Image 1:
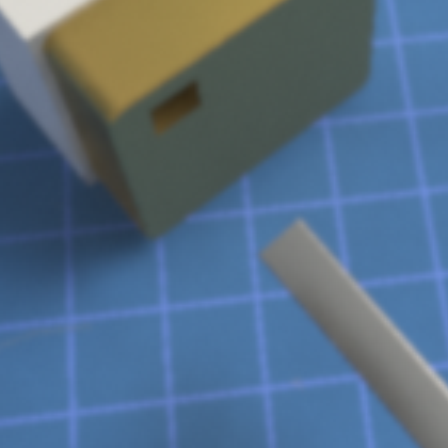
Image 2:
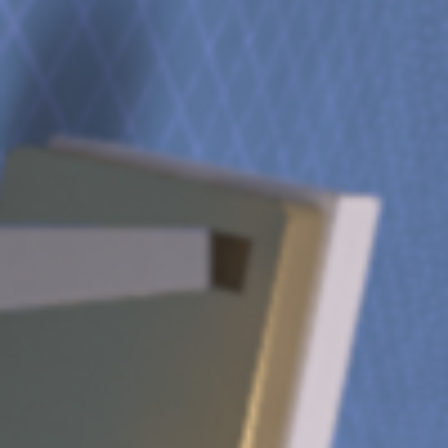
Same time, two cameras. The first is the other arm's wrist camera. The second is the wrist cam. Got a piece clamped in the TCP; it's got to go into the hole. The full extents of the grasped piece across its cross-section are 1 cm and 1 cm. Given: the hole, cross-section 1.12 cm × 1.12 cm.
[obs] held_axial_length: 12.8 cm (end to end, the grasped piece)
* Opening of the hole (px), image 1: x=176, y=107
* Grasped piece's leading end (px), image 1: x=284, y=243
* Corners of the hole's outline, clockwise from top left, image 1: x=149, y=111, x=196, y=78, x=201, y=104, x=156, y=136
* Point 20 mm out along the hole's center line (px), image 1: x=238, y=179
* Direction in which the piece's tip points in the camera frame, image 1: [-0.64, -0.68, 0.36]
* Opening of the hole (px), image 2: x=221, y=261
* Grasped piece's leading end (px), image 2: x=181, y=258
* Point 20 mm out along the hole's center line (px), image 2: x=182, y=263
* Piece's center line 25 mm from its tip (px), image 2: x=120, y=261
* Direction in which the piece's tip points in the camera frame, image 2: [0.29, -0.03, 0.96]
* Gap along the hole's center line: 37.9 mm
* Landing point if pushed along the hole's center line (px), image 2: x=256, y=253
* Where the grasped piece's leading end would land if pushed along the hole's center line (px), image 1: x=160, y=100
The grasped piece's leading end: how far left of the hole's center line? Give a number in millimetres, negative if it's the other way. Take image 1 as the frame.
1.4
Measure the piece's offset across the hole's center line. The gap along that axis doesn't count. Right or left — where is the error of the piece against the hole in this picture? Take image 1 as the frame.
Left
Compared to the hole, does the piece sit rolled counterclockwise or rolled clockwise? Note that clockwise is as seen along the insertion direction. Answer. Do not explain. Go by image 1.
Counterclockwise
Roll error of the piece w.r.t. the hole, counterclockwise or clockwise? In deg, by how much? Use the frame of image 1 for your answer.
12° counterclockwise
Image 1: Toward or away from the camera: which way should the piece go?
Away from the camera
